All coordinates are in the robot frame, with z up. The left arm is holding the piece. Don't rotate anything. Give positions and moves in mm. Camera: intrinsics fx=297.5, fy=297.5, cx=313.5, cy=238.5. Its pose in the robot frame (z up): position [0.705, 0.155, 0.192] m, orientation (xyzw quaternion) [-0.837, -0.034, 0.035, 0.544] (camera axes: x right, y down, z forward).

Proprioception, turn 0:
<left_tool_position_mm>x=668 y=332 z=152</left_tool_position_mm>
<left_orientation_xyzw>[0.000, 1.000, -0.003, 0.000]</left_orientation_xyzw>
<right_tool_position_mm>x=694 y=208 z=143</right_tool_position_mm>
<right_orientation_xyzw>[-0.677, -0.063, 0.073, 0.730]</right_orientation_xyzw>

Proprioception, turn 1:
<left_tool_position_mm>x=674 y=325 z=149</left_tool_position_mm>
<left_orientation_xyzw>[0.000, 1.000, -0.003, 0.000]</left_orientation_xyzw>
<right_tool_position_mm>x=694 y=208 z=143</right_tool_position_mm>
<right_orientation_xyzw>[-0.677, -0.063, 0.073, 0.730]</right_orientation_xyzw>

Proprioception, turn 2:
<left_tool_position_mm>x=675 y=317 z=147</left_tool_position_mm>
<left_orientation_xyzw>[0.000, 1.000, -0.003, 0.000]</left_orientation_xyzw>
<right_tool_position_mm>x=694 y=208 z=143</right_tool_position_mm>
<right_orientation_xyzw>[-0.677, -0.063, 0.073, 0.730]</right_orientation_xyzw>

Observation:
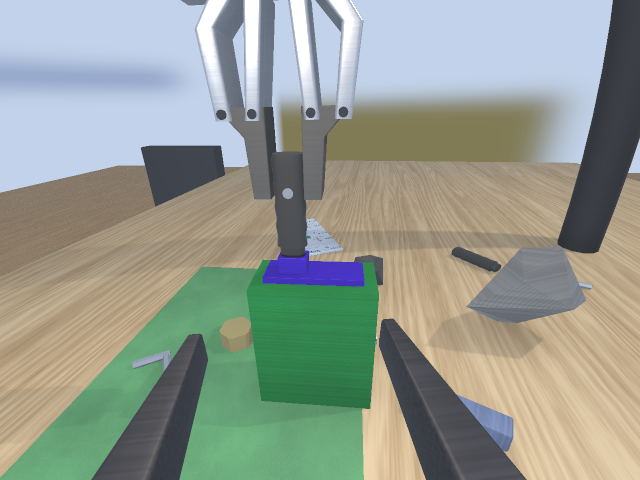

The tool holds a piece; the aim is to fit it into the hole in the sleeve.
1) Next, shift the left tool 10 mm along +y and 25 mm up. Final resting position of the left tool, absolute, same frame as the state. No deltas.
x=675 y=327 z=172

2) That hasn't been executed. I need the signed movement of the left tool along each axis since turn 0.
x=7 y=-15 z=-5
